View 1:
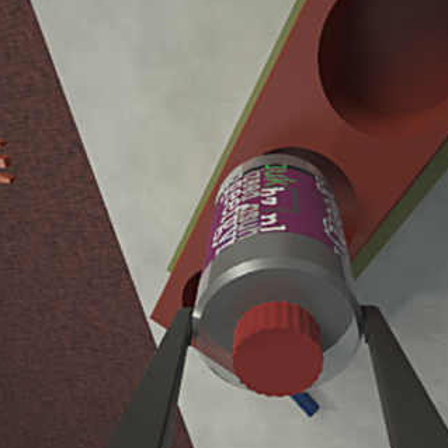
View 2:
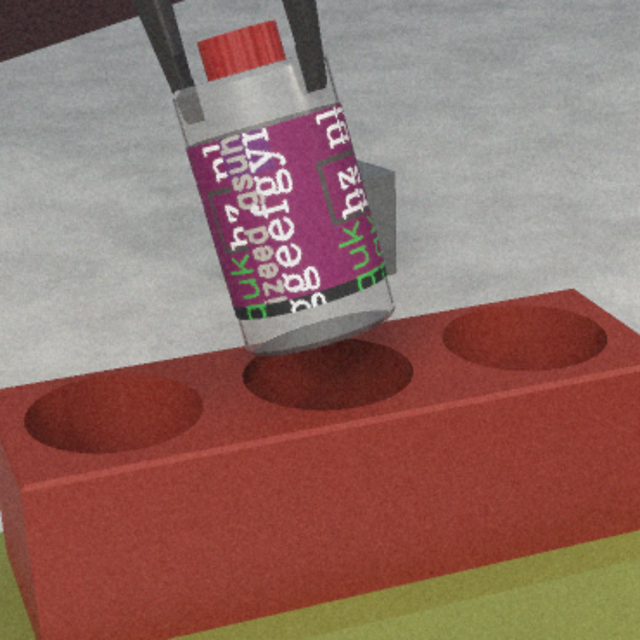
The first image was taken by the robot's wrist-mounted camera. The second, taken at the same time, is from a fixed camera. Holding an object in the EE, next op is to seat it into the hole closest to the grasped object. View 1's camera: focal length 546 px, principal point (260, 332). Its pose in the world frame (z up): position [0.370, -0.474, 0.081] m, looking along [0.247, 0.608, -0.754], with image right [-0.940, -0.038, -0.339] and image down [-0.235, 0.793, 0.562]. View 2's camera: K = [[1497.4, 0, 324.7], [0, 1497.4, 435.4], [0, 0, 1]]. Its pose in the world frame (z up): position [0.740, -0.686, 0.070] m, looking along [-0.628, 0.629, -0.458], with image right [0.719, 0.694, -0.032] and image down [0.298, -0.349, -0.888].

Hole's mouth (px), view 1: (296, 211)
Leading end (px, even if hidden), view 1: (275, 212)
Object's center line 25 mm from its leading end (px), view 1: (276, 241)
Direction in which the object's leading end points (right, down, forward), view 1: [0.02, -0.60, 0.80]
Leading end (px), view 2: (322, 332)
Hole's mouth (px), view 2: (327, 372)
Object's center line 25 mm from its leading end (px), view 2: (300, 257)
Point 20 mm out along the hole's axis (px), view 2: (326, 315)
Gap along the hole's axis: 17 mm
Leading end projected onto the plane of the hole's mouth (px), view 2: (324, 381)
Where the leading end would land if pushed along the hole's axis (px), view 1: (288, 196)

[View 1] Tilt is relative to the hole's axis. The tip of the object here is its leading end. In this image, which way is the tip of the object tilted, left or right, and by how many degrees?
Left, 19 degrees

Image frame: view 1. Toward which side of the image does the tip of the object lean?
Left

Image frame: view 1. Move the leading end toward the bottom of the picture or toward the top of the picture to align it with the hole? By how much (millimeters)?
6 mm down

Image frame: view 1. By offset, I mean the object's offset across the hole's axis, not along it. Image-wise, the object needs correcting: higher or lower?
Lower

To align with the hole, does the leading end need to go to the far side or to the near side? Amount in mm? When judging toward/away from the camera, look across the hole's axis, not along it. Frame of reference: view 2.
7 mm to the far side

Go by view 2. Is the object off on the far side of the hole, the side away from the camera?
No
